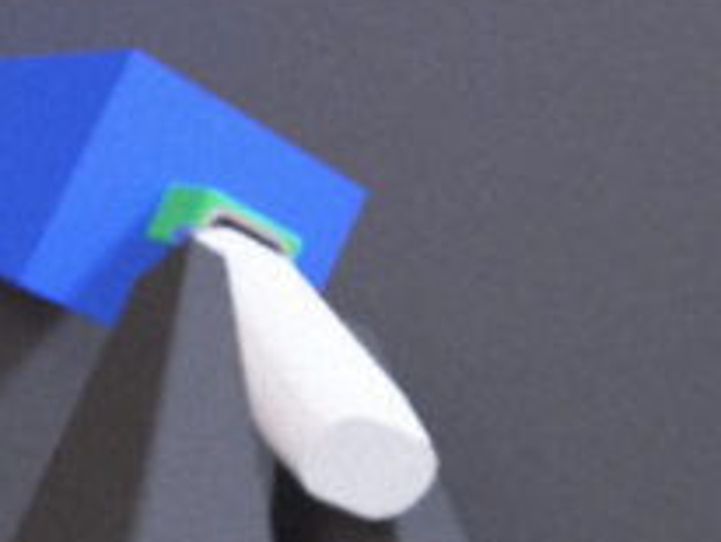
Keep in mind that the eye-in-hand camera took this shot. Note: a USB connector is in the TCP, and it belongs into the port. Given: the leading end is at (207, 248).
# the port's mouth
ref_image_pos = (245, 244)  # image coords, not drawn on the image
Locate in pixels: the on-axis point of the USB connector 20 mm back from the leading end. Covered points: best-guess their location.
(283, 350)
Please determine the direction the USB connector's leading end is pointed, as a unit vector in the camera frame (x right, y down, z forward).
[-0.36, -0.45, 0.82]
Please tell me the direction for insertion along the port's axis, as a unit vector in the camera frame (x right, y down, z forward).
[-0.48, -0.14, 0.86]
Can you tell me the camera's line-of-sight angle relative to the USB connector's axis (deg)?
32
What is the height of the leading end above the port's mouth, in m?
0.002
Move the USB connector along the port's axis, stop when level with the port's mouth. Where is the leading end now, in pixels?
(200, 246)
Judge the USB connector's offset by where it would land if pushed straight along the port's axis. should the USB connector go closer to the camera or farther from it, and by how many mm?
farther from the camera, 5 mm
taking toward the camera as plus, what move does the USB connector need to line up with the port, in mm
-5 mm
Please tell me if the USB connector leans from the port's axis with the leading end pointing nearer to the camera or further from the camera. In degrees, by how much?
1° further
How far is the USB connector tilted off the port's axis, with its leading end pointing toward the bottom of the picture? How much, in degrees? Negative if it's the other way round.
-19
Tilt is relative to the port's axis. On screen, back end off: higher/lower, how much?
Lower, 19°
